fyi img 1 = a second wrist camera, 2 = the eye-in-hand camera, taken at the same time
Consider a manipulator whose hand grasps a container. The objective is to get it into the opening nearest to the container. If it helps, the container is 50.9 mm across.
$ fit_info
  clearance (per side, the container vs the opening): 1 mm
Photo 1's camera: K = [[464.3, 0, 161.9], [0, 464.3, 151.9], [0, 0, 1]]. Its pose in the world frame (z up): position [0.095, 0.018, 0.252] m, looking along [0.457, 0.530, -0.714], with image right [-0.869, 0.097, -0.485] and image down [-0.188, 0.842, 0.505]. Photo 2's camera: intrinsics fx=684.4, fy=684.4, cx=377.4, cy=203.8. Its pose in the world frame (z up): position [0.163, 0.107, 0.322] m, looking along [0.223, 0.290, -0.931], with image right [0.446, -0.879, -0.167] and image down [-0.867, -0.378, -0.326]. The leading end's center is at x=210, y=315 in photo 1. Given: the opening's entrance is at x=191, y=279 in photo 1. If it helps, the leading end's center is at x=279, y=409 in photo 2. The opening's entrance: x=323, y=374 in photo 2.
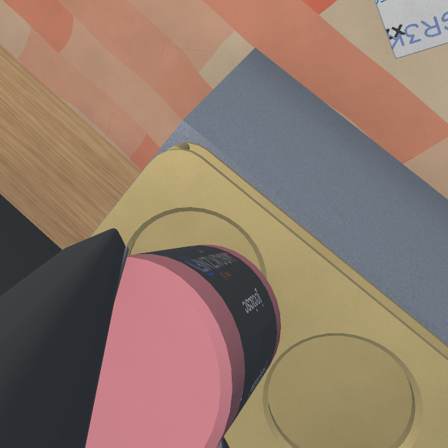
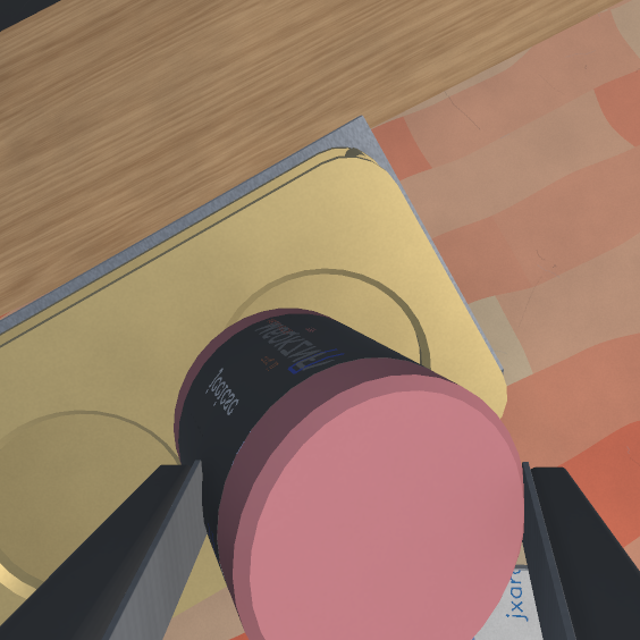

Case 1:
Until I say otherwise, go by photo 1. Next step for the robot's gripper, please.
Tilt the container's back end 16° right and 10° to the far side, pivoting on its leading end. Move the container 9.8 mm left and 6.9 mm to the near side. Then push it straight in.
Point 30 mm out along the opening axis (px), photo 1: x=180, y=314
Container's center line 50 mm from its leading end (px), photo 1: x=153, y=351
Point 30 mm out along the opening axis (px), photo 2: x=328, y=430
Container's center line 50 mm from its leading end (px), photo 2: x=356, y=494
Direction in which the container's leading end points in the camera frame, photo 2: [-0.41, -0.03, 0.91]
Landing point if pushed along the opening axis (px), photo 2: x=280, y=391
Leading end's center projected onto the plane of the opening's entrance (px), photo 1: x=212, y=303
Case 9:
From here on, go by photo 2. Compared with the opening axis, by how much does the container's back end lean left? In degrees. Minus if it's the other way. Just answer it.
-17
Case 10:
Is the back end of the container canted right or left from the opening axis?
Right
